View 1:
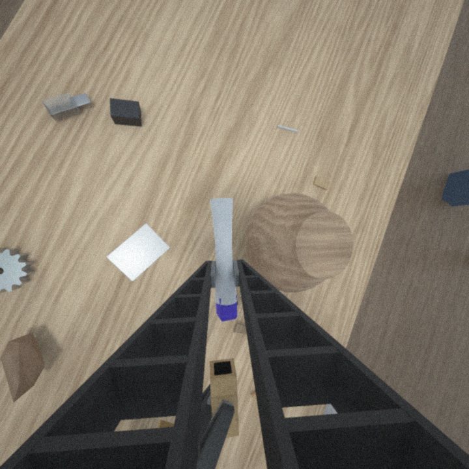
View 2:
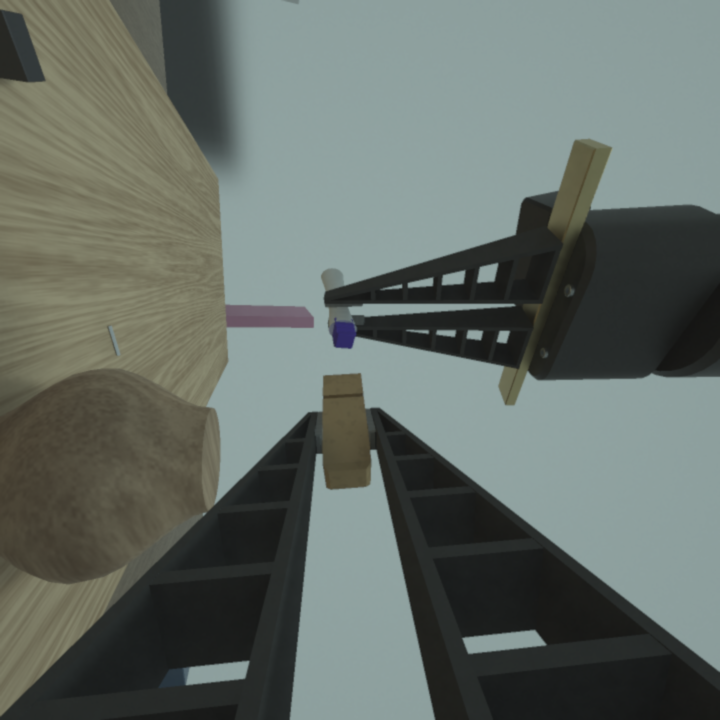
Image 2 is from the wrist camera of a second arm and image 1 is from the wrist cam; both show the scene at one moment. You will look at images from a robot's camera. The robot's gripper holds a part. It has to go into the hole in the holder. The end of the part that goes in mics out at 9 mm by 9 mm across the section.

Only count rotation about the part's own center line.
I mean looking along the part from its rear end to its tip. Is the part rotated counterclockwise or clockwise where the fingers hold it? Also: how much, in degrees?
Counterclockwise, 17°
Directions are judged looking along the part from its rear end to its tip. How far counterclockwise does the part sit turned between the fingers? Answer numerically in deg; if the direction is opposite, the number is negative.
17
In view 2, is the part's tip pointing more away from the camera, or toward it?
Toward
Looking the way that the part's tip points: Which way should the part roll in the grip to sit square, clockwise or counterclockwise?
Clockwise
